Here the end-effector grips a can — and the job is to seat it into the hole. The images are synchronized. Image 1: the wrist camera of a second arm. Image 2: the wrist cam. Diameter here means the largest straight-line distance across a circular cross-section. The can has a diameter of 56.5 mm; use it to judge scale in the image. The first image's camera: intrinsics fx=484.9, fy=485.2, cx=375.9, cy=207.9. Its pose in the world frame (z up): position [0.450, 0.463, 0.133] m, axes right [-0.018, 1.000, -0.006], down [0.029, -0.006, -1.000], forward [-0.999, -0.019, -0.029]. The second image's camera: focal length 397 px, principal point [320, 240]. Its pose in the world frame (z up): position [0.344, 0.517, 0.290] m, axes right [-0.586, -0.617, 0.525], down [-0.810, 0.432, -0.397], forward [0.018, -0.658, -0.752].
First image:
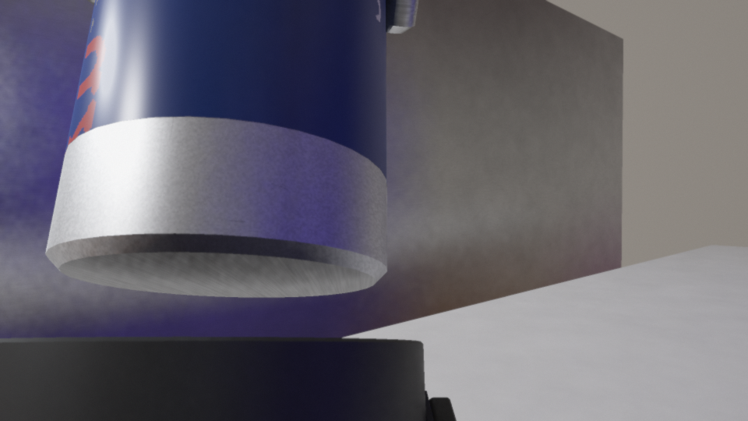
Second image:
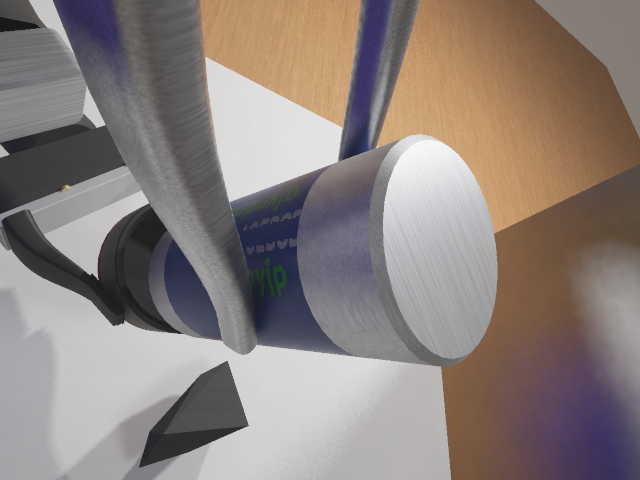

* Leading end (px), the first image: [230, 281]
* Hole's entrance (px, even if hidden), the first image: [214, 343]
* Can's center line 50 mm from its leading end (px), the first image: [251, 42]
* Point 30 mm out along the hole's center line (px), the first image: [229, 165]
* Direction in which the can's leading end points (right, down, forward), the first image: [0.00, 0.96, -0.29]
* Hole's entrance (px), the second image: [189, 263]
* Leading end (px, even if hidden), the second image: [209, 275]
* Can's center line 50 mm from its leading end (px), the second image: [274, 267]
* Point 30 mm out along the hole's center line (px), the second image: [221, 257]
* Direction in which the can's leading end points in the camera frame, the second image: [-0.68, 0.12, 0.72]
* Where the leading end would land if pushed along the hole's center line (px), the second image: [198, 276]
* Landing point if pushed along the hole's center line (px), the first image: [225, 344]

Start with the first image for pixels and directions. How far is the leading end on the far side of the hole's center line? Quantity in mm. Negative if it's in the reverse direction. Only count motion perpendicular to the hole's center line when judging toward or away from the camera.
7.8

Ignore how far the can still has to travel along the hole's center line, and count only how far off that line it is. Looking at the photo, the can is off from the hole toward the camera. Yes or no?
No

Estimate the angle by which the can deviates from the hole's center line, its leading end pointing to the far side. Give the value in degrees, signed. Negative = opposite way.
0.0

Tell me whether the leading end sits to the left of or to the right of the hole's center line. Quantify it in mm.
Right, 1.8 mm

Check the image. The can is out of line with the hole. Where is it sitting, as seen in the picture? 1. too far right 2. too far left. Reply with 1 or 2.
1

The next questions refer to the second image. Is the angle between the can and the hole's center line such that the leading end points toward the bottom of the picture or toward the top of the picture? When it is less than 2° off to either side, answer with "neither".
neither

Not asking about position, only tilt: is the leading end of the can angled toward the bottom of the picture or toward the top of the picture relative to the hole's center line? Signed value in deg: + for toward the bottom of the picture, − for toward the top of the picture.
-0.2

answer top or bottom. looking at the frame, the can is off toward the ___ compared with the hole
bottom

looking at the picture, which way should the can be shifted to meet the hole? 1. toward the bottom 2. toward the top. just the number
2
